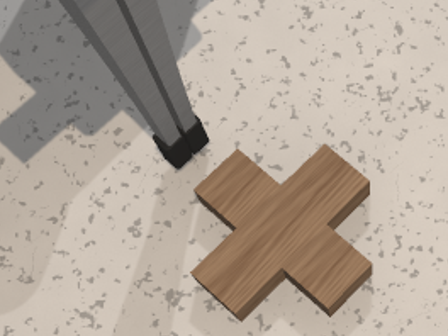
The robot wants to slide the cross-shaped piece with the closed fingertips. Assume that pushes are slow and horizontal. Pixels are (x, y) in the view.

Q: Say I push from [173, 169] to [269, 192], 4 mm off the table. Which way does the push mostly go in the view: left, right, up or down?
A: right

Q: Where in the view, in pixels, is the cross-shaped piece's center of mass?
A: [283, 232]

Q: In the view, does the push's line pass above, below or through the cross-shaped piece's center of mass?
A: Above it

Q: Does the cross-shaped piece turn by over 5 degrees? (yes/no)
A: yes
